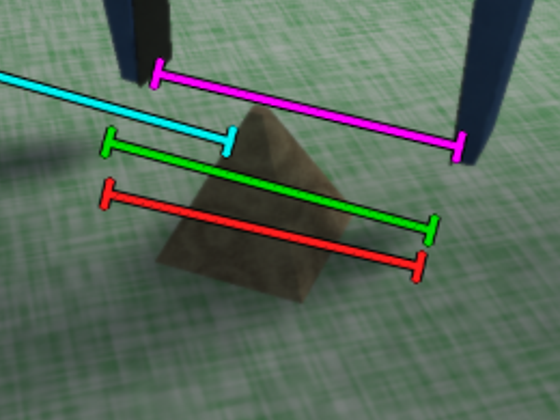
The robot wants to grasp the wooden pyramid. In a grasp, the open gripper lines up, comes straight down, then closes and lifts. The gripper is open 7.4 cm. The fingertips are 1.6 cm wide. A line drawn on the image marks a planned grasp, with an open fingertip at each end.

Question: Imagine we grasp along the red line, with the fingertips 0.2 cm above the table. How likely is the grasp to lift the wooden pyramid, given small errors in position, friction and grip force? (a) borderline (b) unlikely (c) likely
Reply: c
